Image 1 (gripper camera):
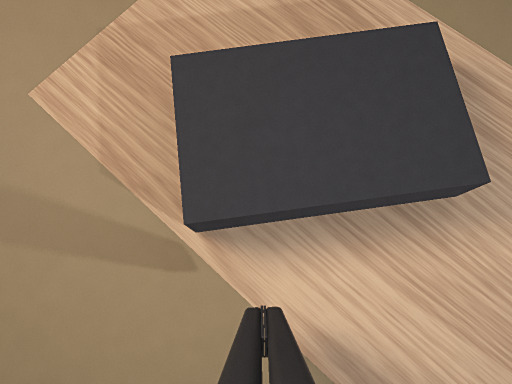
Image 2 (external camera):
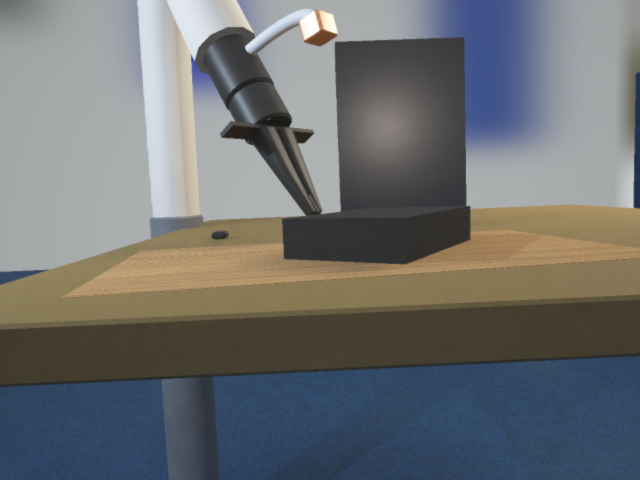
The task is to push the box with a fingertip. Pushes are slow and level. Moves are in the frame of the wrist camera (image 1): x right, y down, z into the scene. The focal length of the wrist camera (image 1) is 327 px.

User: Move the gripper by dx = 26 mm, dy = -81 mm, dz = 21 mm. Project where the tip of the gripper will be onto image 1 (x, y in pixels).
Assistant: [308, 159]

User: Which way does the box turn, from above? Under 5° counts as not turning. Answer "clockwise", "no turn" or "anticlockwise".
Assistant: no turn

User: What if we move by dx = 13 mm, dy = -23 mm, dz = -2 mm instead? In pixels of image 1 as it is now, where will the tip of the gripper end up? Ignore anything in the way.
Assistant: [289, 269]

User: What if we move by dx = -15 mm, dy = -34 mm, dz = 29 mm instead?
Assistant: [237, 239]

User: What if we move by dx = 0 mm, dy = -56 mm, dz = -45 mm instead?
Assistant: [266, 210]
